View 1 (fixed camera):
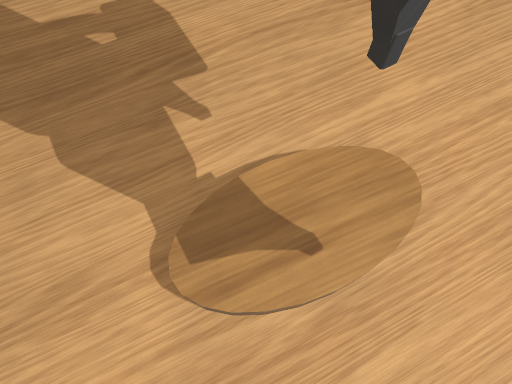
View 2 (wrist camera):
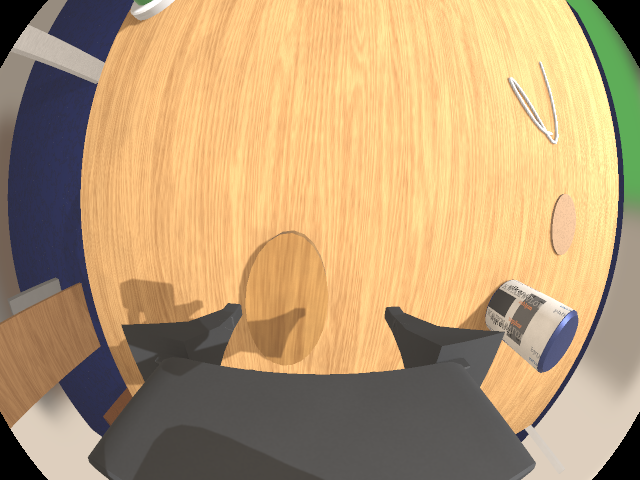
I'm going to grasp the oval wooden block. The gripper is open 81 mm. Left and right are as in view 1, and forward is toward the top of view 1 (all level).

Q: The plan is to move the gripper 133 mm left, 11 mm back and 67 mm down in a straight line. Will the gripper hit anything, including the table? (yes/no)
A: no
